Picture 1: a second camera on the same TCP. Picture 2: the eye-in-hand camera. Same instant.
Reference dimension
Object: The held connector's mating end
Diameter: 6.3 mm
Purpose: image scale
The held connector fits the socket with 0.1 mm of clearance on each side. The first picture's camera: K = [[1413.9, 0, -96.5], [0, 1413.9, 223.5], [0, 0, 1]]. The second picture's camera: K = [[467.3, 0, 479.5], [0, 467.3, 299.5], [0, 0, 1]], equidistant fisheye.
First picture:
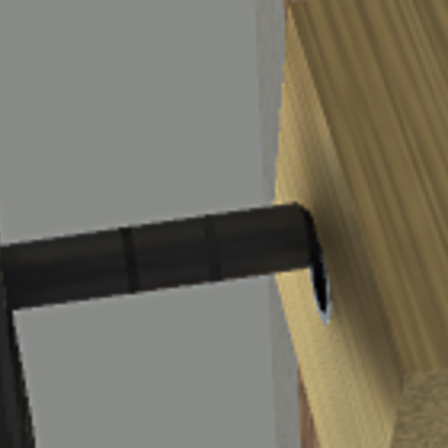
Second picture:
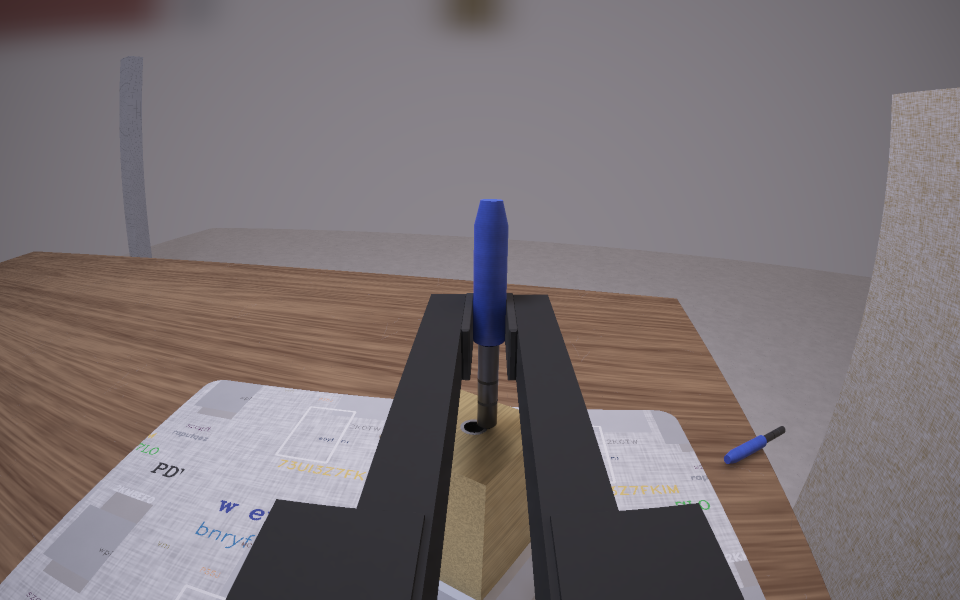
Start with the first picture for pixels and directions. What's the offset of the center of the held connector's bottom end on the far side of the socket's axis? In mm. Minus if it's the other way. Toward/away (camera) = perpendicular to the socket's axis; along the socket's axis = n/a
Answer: -0.7
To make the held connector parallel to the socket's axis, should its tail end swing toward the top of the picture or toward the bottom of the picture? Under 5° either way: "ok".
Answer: ok
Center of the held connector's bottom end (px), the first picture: (312, 234)
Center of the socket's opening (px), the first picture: (319, 278)
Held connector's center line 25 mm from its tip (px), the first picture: (45, 272)
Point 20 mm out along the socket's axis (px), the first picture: (105, 306)
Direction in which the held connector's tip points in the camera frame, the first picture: [0.98, -0.15, -0.11]
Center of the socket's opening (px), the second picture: (474, 427)
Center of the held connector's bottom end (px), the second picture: (486, 425)
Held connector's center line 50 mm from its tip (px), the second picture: (490, 273)
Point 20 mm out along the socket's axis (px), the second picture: (475, 371)
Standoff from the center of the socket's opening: 0.2 mm
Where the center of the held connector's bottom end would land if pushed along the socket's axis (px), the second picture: (486, 425)
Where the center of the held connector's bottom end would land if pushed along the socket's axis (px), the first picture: (313, 233)
